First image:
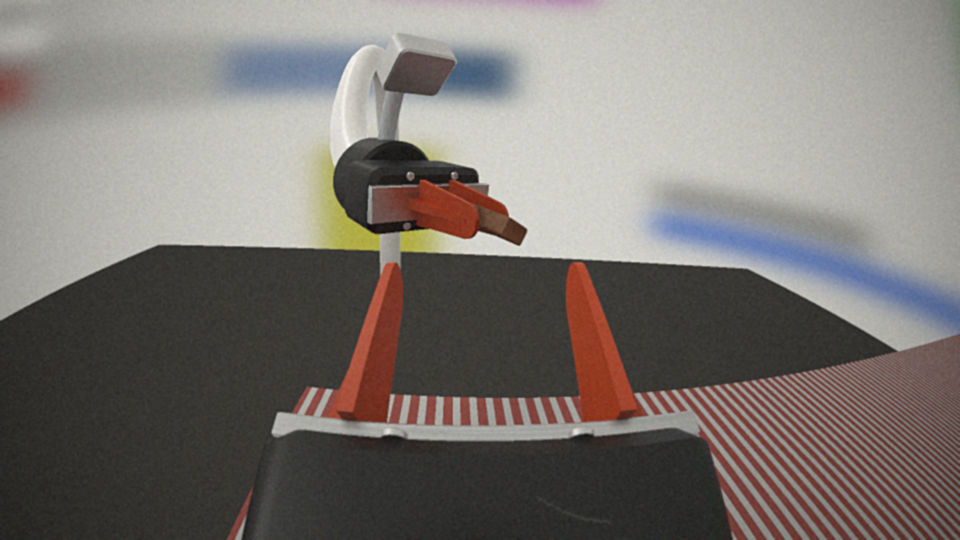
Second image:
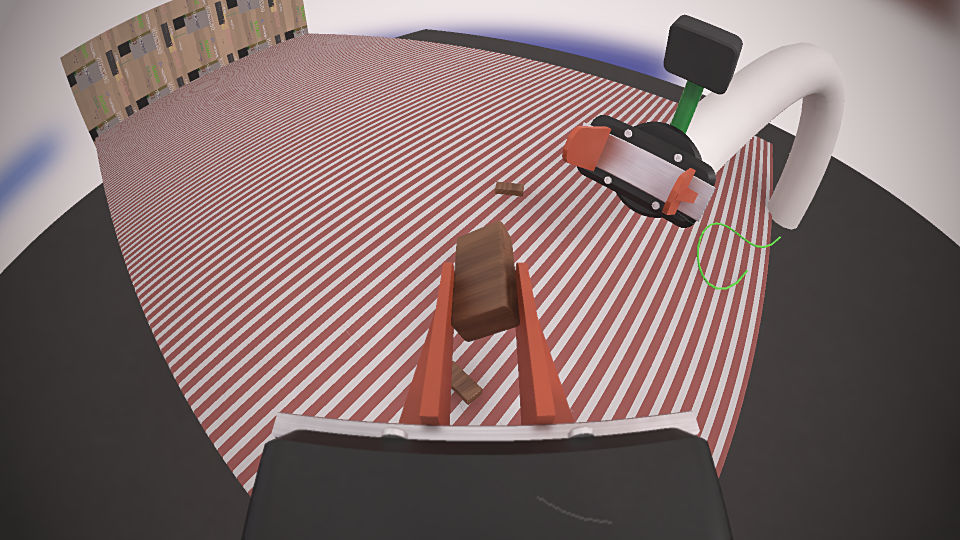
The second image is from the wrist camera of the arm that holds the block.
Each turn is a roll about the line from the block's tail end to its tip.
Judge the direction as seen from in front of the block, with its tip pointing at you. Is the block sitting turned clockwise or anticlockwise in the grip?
clockwise
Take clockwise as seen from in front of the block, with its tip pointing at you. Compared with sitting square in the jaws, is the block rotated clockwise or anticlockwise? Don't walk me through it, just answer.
clockwise
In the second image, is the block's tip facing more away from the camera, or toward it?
away
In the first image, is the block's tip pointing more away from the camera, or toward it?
toward
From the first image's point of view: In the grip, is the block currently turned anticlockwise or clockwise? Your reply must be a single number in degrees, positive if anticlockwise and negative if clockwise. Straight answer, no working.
-27
